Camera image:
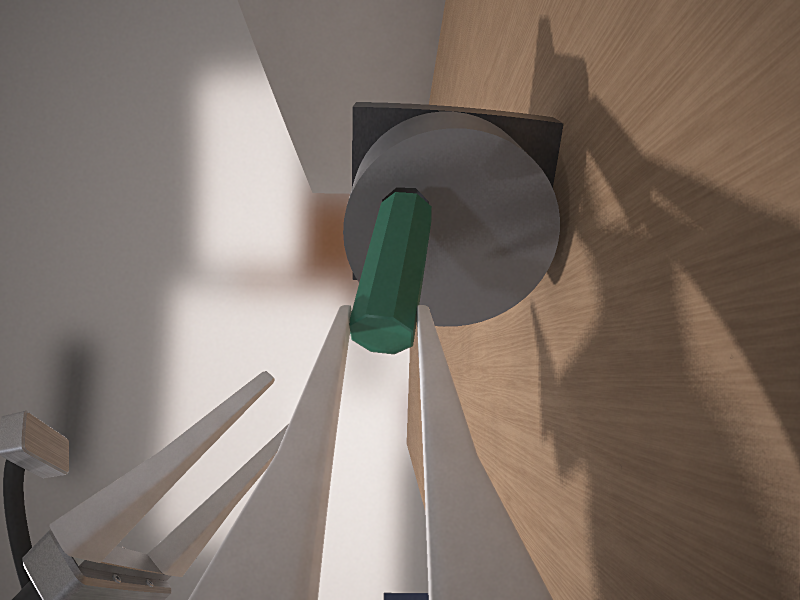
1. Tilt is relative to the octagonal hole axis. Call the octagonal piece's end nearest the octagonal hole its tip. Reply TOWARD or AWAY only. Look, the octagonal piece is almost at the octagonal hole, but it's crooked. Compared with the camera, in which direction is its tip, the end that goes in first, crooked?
TOWARD

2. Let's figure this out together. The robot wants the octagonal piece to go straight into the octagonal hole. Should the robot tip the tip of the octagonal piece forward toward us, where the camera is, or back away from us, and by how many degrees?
Back away from us, 17 degrees.

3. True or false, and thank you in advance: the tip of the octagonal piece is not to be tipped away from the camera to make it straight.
False

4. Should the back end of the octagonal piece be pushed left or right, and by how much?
Right, 9°

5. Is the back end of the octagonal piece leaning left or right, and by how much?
Left, 9°

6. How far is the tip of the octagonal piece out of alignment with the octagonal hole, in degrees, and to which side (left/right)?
9 degrees, right

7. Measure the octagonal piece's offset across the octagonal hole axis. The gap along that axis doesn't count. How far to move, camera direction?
6.5 mm away from the camera.

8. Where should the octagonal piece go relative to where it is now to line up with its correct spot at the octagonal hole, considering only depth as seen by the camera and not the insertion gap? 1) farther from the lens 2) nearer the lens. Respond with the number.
1
